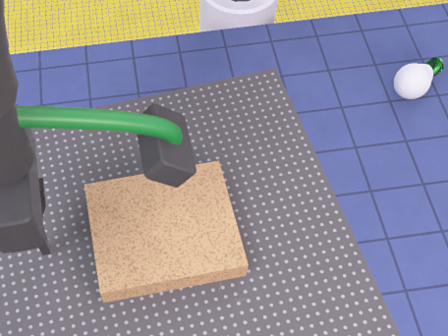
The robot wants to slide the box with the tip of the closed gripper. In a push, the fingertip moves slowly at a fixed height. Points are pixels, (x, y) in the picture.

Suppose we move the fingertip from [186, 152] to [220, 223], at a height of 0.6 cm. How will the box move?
It slides, and turns clockwise by about 30° (seen from above).
